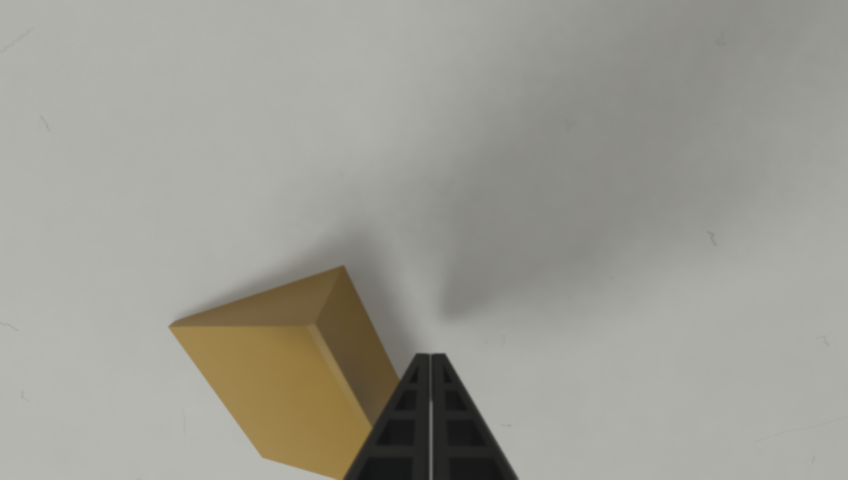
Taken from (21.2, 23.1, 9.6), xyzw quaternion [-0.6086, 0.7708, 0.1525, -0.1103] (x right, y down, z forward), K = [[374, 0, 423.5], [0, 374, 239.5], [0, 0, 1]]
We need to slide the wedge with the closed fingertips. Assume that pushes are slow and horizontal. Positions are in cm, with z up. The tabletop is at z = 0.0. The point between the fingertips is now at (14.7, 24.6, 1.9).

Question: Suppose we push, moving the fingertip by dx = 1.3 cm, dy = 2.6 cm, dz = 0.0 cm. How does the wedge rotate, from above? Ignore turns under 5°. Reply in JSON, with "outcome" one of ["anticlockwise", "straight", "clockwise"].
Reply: {"outcome": "anticlockwise"}
